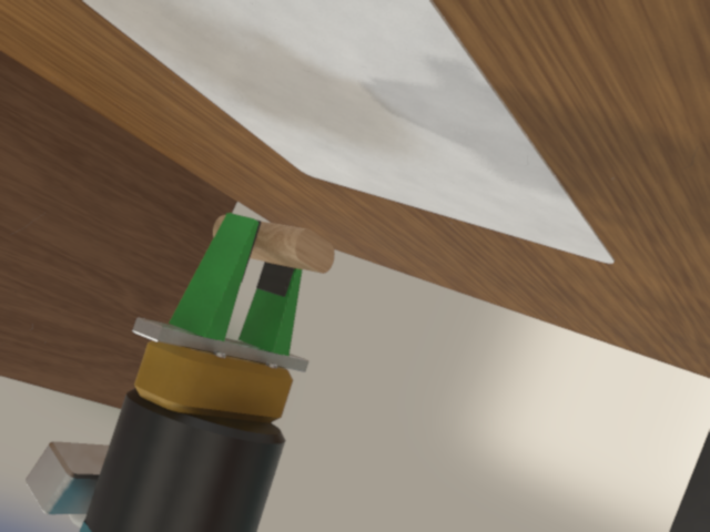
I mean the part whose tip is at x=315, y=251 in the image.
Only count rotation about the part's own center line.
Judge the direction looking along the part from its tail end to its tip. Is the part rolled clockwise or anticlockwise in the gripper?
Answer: Anticlockwise
